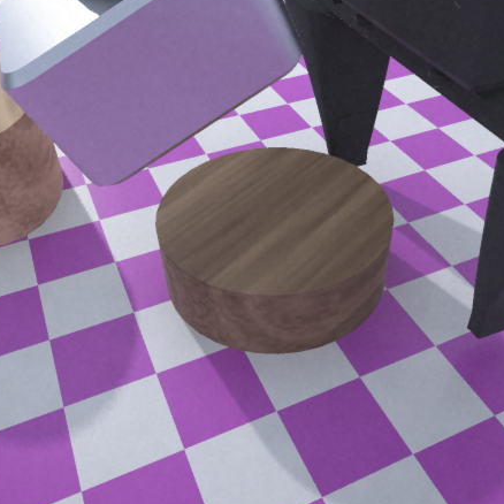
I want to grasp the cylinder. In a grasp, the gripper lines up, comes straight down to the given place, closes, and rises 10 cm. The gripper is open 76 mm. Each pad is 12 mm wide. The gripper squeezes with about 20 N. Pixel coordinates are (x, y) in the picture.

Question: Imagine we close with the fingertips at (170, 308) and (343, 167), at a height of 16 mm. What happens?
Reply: It's held firmly, and lifts cleanly.
